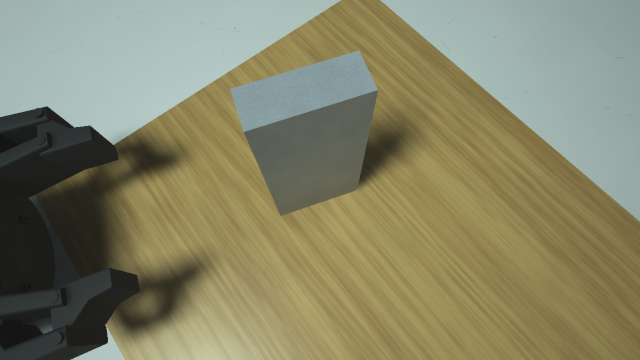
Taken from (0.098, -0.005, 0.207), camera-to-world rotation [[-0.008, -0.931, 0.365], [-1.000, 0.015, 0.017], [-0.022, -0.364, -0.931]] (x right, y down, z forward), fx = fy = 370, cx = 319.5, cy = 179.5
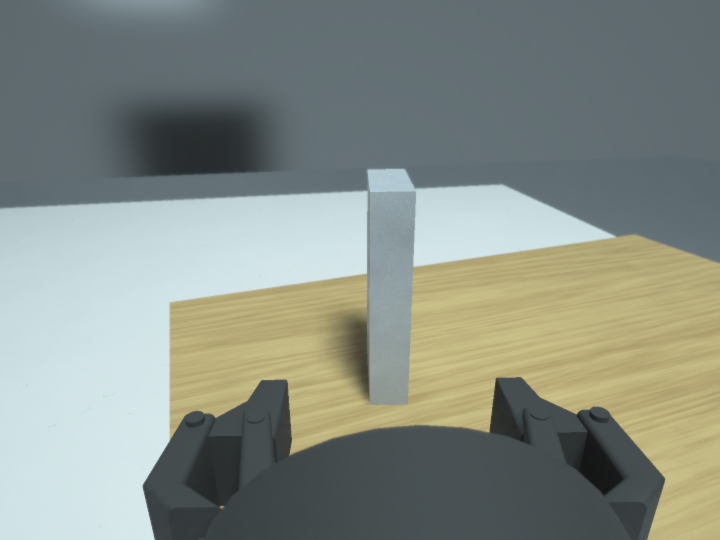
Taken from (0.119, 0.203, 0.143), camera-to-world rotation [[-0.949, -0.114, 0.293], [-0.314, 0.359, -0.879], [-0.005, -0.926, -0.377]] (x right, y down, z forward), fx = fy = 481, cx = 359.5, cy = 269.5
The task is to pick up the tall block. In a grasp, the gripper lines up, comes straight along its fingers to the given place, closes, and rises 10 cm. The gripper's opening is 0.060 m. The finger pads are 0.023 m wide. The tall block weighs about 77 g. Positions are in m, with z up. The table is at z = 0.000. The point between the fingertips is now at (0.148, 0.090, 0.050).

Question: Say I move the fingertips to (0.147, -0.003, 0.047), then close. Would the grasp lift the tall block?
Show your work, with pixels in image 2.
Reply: Open fingertips: (380, 295) and (508, 294)
Their height above the table: 0.047 m
Way in: a finger hits the tall block at (383, 291).
Answer: No
